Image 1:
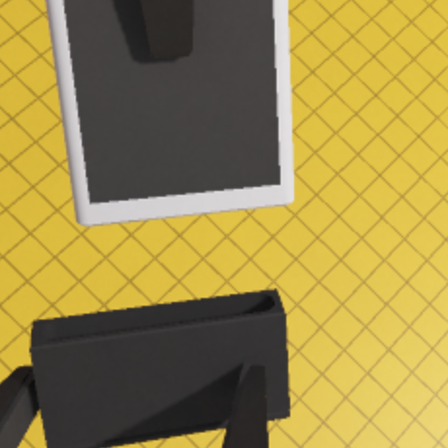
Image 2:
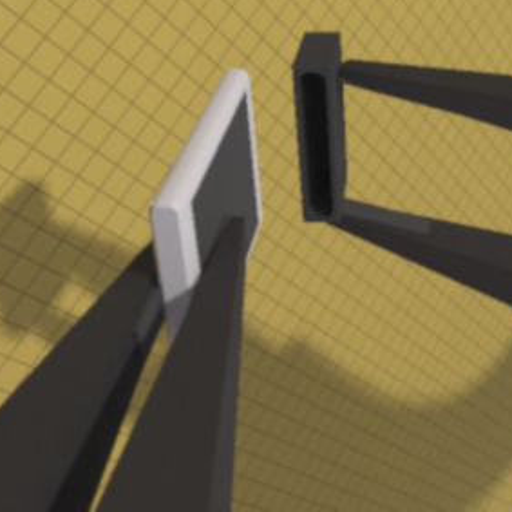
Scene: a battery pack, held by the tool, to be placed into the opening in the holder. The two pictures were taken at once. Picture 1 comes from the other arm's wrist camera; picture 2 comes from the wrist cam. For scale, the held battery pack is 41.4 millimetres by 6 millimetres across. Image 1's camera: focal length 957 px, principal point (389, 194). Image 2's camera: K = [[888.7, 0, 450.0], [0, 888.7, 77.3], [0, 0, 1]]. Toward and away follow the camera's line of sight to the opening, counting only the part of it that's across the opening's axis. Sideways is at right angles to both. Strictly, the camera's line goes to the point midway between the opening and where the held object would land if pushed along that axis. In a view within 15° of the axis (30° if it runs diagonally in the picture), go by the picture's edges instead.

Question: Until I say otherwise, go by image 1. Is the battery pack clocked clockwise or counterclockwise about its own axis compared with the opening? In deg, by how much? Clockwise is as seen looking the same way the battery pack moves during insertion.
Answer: 0°
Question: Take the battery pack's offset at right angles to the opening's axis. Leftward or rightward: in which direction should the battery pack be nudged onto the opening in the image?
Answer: Leftward
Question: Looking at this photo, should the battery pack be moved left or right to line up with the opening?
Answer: It should be moved left.
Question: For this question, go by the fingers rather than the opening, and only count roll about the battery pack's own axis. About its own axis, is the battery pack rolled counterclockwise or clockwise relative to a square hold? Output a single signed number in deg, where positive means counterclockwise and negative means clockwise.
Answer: 0
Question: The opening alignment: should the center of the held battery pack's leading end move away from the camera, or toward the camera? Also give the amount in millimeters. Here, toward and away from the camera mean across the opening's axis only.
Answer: toward, 15.2 mm
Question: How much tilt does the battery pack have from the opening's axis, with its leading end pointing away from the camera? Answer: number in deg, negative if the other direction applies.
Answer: 0
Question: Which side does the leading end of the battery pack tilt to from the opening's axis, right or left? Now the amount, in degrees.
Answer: 0°
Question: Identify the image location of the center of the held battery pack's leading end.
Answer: (188, 211)
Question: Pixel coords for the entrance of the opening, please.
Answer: (160, 316)
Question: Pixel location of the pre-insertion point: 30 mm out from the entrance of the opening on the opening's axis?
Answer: (144, 165)
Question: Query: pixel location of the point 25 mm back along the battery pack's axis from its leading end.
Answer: (177, 87)
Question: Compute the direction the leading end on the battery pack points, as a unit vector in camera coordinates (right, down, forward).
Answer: [-0.01, 0.91, 0.41]
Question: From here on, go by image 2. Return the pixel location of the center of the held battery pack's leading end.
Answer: (244, 148)
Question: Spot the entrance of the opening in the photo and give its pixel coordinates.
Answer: (316, 148)
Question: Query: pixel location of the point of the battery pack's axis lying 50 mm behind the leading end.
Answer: (188, 277)
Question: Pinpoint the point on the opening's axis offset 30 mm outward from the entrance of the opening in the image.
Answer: (299, 213)
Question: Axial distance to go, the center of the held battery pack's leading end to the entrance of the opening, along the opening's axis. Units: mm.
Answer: 13.5 mm
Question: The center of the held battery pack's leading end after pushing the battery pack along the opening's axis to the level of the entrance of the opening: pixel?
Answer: (254, 122)
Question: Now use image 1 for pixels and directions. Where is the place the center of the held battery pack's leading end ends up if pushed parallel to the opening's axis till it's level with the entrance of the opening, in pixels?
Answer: (193, 272)
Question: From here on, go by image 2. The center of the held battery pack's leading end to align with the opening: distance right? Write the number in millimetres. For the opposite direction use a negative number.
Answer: 16.6
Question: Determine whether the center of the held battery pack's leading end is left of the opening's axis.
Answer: yes
